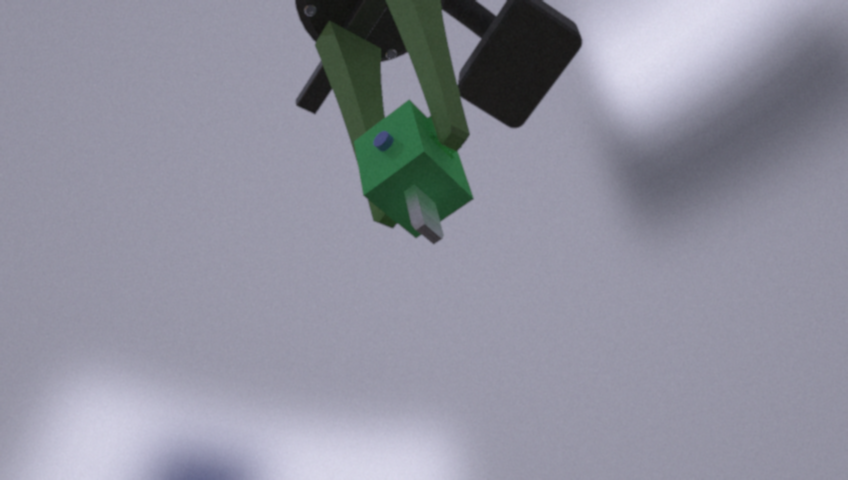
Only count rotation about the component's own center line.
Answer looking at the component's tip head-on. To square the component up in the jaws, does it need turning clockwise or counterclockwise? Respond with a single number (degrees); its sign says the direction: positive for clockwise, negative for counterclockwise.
-17
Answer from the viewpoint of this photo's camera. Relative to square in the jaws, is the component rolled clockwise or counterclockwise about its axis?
Clockwise
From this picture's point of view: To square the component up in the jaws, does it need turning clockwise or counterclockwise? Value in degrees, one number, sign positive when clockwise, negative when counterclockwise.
-17
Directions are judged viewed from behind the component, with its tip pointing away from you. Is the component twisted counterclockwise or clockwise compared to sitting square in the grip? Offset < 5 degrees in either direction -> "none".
Counterclockwise
